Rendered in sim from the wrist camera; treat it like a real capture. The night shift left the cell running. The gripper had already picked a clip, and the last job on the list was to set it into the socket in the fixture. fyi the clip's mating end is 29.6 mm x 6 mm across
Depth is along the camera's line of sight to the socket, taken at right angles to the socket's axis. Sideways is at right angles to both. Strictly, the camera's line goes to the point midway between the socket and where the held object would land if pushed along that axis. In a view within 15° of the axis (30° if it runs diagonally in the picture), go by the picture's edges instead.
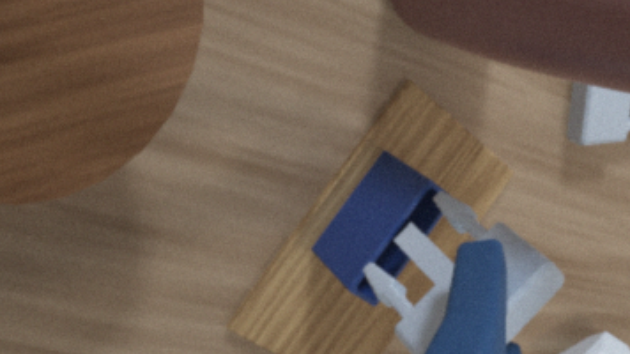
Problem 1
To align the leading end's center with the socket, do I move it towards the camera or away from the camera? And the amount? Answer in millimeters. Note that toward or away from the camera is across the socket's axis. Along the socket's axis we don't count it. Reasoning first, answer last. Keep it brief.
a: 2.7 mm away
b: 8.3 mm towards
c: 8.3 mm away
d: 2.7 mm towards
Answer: Leading end at (408,236), socket at (402,244)
Gap along the axis ≈ 3.5 mm
Pushed straight in, it lands at (401,231)
Its miss has a component of 8.9 px towards the camera
Scale that way ≈ 3.34 px/mm
Offset = 8.9 / 3.34 = 2.7 mm
Final answer: a
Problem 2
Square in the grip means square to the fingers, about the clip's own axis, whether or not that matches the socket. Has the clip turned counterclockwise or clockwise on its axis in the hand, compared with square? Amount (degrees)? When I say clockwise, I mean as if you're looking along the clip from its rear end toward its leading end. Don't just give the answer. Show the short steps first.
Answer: Across its leading end, its midline runs from (369,276) to (447,196)
Square in the fingers, that would run from (358,256) to (456,217)
So it's rolled about 30° counterclockwise
Final answer: 30° counterclockwise
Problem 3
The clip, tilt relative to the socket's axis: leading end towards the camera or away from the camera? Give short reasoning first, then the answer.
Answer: If it were straight, the clip would be seen about 36° from end-on
It's seen about 41° from end-on
Its rear end leans 41 - 36 = 5° away from the camera, so its leading end points towards the camera
Final answer: Towards
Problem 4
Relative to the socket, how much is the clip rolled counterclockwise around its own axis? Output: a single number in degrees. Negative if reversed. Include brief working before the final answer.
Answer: Across its leading end, its midline runs from (369,276) to (447,196)
Matched to the socket, that would run from (373,279) to (443,193)
So it's rolled about 7° clockwise
Final answer: -7
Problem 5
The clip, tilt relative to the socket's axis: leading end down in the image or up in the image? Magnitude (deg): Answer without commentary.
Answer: 4° up
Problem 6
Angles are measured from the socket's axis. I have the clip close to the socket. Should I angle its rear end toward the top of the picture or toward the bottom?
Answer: Top
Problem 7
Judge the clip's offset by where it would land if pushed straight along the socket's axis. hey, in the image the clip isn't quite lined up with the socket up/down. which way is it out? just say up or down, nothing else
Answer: up
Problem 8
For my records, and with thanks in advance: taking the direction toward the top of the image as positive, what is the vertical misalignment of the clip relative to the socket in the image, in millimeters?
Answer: +2.4 mm
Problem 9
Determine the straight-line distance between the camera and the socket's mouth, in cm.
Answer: 18.6 cm
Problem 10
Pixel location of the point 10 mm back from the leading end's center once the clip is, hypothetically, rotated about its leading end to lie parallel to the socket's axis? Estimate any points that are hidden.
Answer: (428,253)
